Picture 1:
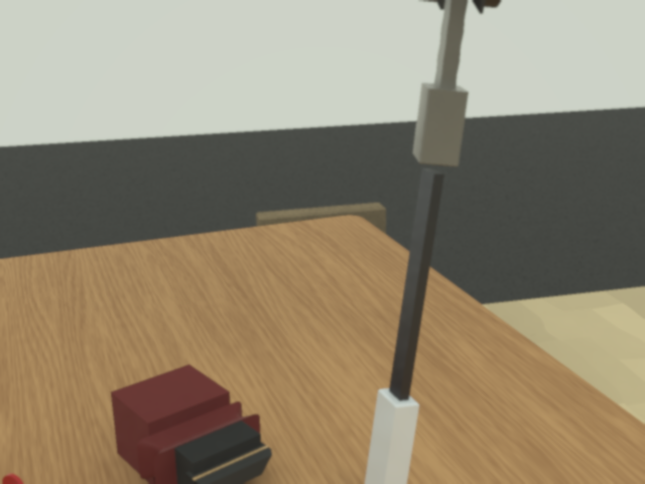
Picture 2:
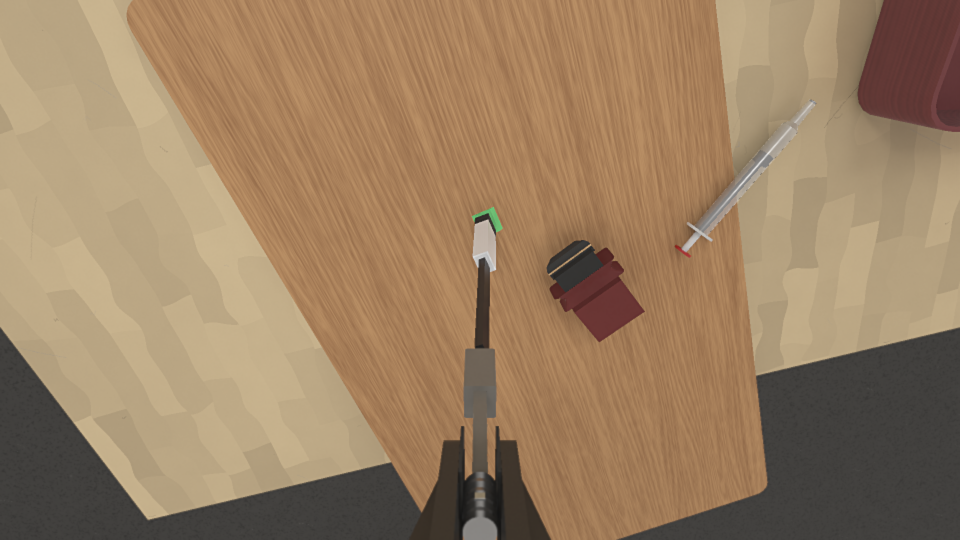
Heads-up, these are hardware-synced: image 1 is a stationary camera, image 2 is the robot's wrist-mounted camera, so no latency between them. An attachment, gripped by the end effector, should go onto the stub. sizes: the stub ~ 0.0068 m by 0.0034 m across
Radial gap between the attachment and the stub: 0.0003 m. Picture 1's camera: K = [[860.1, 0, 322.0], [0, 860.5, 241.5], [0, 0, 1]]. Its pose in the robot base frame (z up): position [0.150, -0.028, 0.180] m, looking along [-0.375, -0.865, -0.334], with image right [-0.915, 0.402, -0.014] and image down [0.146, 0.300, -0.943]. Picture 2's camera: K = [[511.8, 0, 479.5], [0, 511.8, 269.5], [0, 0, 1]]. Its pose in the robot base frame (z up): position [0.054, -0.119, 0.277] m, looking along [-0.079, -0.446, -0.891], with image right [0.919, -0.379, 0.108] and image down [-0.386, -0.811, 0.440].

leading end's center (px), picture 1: (434, 160)
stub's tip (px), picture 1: (433, 171)
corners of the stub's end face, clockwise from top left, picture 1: (421, 168), (432, 168), (444, 174), (434, 173)
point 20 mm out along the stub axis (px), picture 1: (443, 100)
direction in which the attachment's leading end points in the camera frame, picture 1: [-0.09, 0.95, 0.29]
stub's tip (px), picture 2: (481, 352)
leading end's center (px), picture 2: (479, 363)
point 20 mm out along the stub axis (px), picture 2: (480, 388)
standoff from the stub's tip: 2.6 mm
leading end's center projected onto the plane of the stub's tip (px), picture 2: (480, 359)
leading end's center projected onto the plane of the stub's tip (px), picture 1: (433, 169)
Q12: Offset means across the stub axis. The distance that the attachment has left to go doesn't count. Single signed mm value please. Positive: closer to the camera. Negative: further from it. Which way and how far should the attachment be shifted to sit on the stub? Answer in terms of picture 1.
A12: 3.5
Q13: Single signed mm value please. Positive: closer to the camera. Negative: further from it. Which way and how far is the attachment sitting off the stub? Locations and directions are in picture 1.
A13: -3.5
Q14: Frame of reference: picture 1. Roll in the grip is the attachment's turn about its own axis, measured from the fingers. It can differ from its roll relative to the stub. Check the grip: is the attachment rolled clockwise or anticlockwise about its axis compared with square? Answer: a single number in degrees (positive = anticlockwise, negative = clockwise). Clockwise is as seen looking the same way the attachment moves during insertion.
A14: 0
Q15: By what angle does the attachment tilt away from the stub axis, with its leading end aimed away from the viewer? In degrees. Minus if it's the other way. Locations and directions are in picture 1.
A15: 1
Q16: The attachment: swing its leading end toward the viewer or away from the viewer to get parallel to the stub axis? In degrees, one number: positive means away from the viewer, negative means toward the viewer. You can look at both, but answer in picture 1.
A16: -1
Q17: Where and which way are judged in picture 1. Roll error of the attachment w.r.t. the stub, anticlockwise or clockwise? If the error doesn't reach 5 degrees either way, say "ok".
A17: clockwise
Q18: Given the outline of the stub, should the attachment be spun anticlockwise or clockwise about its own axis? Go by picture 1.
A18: anticlockwise
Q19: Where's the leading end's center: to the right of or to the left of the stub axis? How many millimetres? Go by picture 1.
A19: 0.0 mm
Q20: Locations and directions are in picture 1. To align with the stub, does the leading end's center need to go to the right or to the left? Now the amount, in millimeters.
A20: 0.0 mm
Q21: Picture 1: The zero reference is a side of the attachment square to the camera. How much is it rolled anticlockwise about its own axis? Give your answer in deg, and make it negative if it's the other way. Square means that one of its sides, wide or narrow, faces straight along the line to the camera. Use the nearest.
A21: 10
